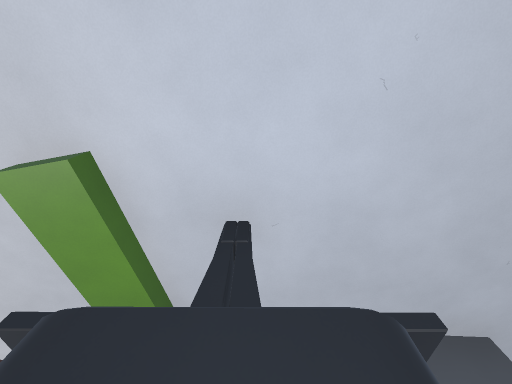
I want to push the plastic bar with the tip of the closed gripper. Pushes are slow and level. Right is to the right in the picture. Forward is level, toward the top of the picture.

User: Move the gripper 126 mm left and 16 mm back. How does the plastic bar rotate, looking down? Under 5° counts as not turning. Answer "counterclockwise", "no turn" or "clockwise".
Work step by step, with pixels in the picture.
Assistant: The push goes from (238, 234) to (32, 256).
In the picture, it goes mostly left.
The center of mass is at (108, 266).
The push's line passes above the center of mass.
Pushing left, above the center of mass, turns it counterclockwise.
Answer: counterclockwise
